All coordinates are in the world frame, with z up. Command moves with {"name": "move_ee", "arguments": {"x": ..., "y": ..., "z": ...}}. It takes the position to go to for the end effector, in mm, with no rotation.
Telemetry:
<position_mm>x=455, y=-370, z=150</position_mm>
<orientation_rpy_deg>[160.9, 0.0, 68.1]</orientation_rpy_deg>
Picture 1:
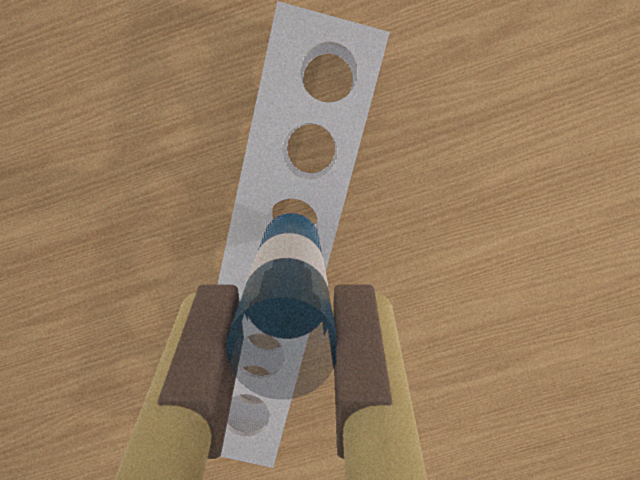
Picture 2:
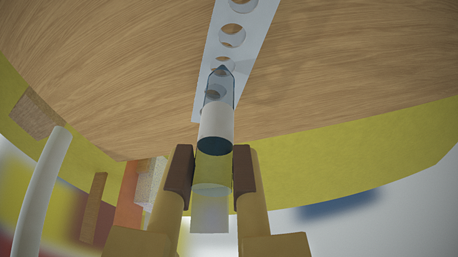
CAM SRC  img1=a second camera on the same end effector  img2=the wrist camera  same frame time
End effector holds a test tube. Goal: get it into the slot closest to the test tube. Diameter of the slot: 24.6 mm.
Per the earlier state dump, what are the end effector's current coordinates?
x=455, y=-370, z=150
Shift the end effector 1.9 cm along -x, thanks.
{"name": "move_ee", "arguments": {"x": 436, "y": -370, "z": 150}}
